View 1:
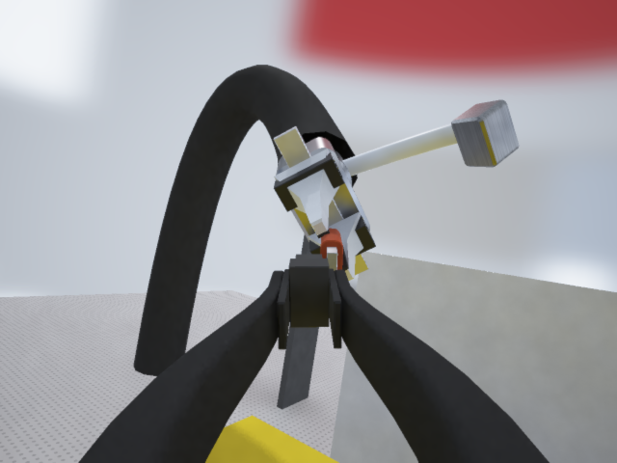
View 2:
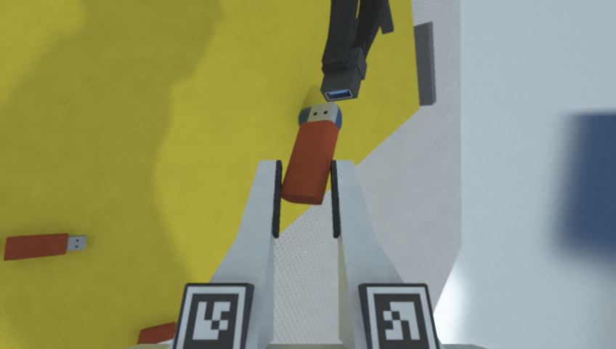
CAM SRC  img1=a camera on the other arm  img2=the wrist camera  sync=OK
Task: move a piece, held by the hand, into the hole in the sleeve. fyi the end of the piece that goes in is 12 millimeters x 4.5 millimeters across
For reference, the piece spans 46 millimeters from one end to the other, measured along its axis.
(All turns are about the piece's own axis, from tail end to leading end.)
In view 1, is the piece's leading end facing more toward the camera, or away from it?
Toward
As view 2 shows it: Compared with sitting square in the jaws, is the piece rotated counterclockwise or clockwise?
Counterclockwise
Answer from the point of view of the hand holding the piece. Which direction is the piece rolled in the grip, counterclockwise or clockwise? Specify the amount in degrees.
29° counterclockwise
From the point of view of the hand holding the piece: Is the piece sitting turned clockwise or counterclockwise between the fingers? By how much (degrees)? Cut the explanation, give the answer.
29° counterclockwise
